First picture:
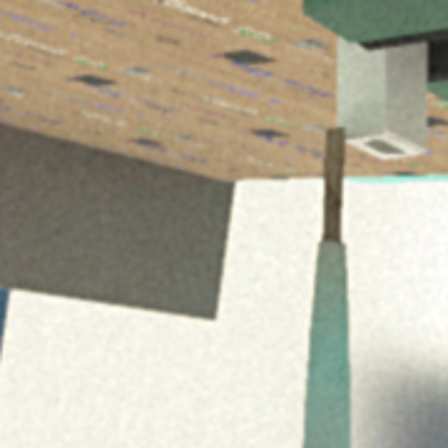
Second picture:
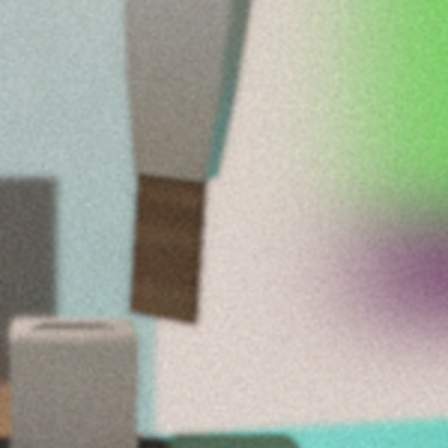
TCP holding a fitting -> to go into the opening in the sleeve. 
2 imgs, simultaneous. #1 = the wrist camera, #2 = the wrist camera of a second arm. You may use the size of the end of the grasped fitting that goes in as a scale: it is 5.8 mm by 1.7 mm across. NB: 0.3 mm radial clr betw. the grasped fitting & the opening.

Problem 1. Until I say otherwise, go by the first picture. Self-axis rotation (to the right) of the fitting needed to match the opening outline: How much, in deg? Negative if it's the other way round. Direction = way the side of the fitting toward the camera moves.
-32
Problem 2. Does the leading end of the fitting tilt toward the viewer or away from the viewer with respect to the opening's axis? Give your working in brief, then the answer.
If it were straight, the fitting would be seen about 75° from end-on
It's seen about 73° from end-on
Its rear end leans 75 - 73 = 2° toward the viewer, so its leading end points away from the viewer
So: away
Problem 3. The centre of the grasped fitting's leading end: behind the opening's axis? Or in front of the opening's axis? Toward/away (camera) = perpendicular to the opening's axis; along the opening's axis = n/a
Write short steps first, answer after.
The first picture: leading end at (334, 135), opening at (383, 147)
The second picture: leading end at (167, 317), opening at (73, 326)
Let g be the gap along the axis, d the offset away from the first picture's camera, and s the offset to the right in the first picture
s ≈ -4.7 mm
In the first picture it looks -1.2 mm out along the axis: 0.97 g + 0.25 d + 0.01 s = -1.2
In the second picture it looks 7.0 mm across the axis (right is positive): -0.9 d - 0.44 s = 7.0
Solving: g = 0.2 mm, d = -5.5 mm
So: in front
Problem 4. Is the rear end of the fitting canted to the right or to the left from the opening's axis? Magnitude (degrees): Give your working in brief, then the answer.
Leading end at (334, 135)
20 mm back along its center line: (328, 345)
If it were straight, that would be at (332, 346)
The difference has a component of 4.5 px to the left
At about 10.89 px/mm, that's 4.5 / 10.89 = 0.4 mm
Its rear end leans asin(0.4 / 20) = 1° that way, so its leading end points to the right
So: 1° left
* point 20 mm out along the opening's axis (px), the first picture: (382, 349)
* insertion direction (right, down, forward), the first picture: [0.02, -0.99, 0.12]
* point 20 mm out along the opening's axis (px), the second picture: (75, 56)
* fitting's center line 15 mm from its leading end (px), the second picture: (179, 119)
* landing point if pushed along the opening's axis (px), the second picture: (167, 320)
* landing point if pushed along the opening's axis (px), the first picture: (334, 132)
